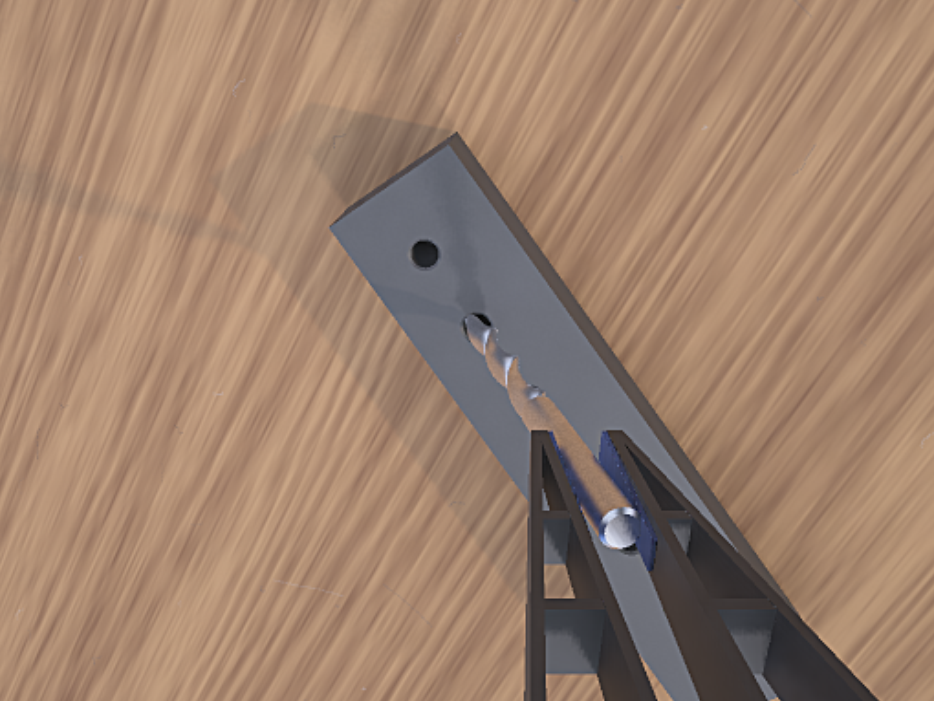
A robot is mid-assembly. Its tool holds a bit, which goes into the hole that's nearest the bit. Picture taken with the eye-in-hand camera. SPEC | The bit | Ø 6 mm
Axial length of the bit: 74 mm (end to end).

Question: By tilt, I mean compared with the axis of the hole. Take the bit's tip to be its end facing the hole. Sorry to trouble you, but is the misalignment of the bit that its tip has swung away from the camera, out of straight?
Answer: Yes
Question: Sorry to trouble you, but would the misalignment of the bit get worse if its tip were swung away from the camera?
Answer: Yes
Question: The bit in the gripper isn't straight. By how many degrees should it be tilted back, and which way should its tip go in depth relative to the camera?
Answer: 3°, tip toward the camera
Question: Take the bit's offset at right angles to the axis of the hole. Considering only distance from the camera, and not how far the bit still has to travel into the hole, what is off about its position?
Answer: It is too close to the camera
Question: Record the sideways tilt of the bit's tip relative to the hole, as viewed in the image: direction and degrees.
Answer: Left, 18°
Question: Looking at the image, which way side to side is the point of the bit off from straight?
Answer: Left
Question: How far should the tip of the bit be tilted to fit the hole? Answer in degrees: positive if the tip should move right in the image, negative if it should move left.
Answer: +18°
